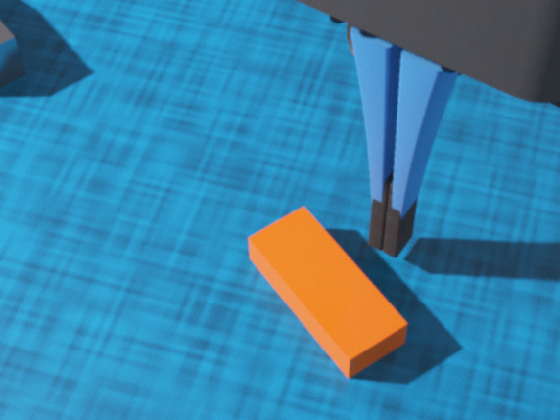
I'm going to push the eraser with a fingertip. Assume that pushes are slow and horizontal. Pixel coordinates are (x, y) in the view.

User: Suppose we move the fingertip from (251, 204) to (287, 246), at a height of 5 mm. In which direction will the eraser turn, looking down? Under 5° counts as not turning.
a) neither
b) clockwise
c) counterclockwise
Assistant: a
